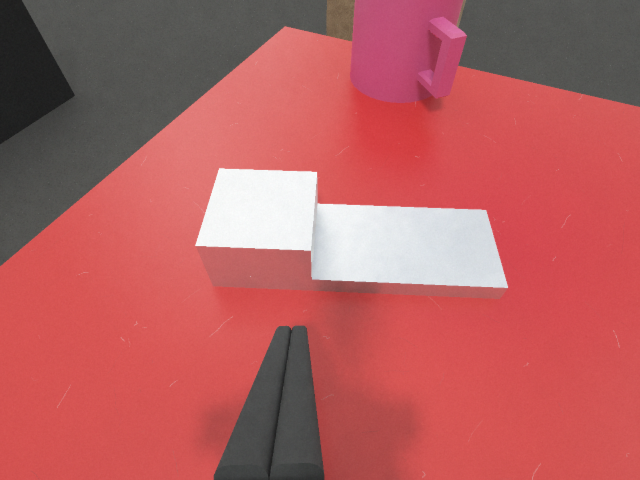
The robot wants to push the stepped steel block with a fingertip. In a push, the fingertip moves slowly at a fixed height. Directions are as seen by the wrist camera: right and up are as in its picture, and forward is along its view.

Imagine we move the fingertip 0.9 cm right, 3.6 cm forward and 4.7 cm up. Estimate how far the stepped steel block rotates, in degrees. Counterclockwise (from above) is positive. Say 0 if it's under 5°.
0
